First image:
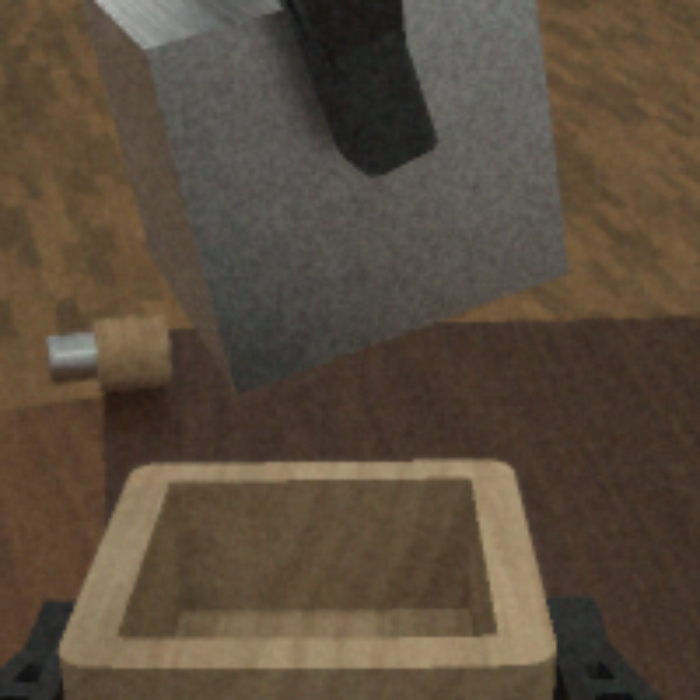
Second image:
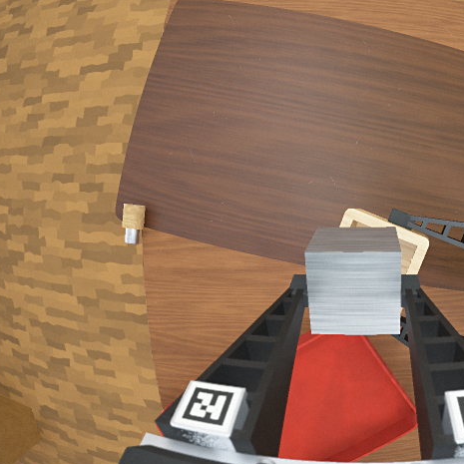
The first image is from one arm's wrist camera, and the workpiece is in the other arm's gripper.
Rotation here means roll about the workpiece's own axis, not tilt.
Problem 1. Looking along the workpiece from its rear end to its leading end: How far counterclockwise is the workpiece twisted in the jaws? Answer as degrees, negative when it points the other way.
0
